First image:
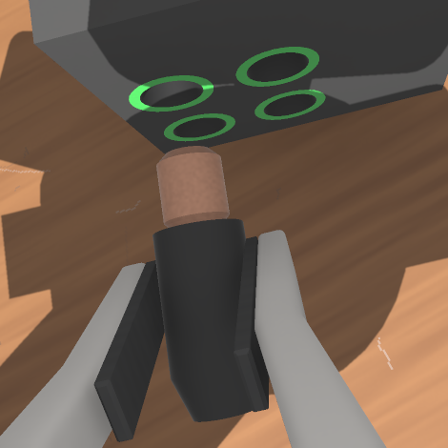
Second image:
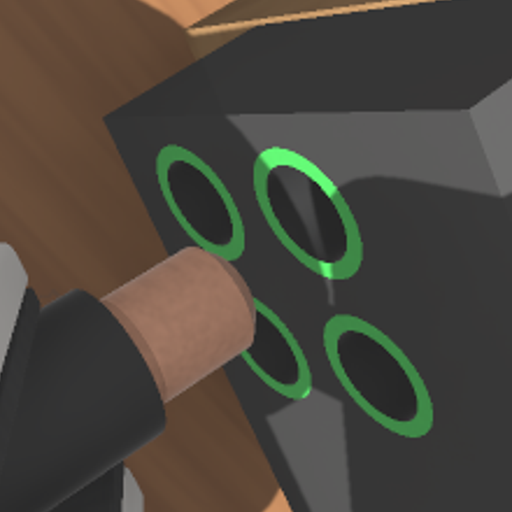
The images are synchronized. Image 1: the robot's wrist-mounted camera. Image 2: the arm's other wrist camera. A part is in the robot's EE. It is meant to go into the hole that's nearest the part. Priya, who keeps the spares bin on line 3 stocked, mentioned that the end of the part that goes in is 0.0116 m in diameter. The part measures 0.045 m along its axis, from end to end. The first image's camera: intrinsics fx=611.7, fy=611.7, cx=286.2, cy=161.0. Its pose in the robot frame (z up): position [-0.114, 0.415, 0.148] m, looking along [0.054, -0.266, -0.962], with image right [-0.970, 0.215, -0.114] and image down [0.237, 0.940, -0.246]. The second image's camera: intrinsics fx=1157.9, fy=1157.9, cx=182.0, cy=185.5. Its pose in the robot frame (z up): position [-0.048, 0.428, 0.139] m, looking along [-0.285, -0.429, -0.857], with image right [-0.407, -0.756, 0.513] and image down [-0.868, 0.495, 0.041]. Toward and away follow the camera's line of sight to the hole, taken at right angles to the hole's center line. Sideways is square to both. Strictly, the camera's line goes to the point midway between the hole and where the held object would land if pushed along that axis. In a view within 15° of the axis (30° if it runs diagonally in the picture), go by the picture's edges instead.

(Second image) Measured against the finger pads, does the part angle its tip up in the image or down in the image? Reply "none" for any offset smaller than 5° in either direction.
none

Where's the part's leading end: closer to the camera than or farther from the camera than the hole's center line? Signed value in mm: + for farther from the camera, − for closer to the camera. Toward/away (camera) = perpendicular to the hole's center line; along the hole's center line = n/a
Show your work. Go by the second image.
The second image: tip at (229, 289), hole at (305, 214)
The first image: tip at (187, 152), hole at (171, 94)
Let g be the gap along the axis, d the offset away from the second image's camera, and s the offset downward in the second image
s ≈ 1.7 mm
In the second image it looks 10.4 mm out along the axis: 0.87 g + 0.49 d = 10.4
In the first image it looks 0.9 mm across the axis (right is positive): 0.6 d + 0.8 s = 0.9
Solving: g = 12.4 mm, d = -0.8 mm
So: -0.8
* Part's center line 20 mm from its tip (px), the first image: (203, 263)
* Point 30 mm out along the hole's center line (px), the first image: (200, 250)
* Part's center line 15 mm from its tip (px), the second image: (106, 367)
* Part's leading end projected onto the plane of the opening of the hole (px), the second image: (318, 225)
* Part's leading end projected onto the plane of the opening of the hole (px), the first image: (176, 90)
